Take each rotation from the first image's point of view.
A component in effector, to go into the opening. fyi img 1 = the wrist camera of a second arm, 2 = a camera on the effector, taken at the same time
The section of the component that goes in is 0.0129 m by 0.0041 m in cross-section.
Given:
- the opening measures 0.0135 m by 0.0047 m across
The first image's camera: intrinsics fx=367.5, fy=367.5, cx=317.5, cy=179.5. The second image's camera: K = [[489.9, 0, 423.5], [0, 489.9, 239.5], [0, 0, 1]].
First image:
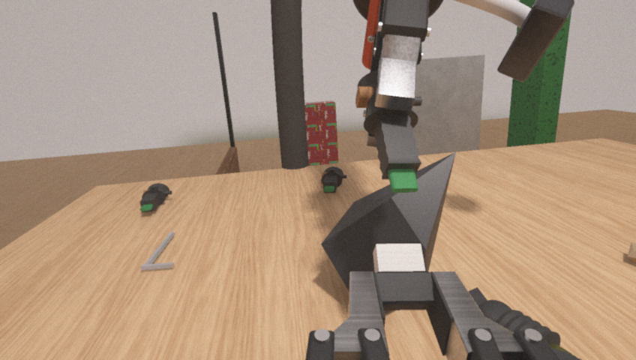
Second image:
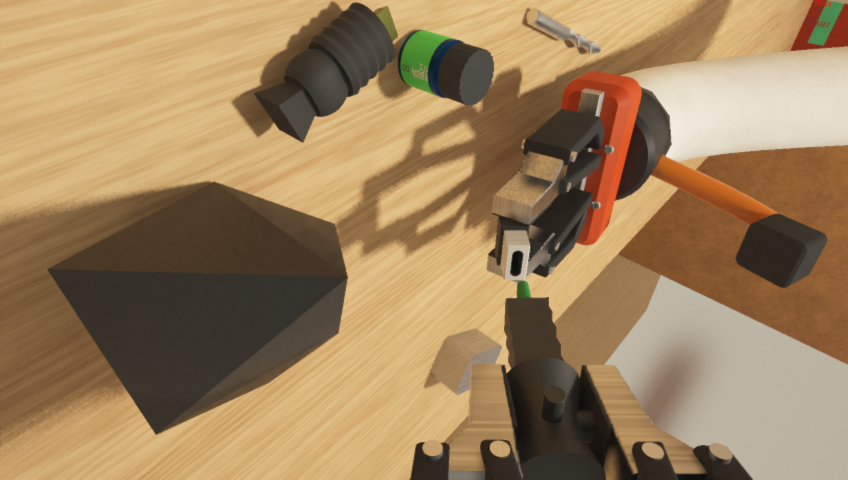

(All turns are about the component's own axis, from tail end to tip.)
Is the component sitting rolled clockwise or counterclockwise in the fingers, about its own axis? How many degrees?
4° clockwise
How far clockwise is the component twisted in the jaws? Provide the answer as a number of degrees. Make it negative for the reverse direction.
4
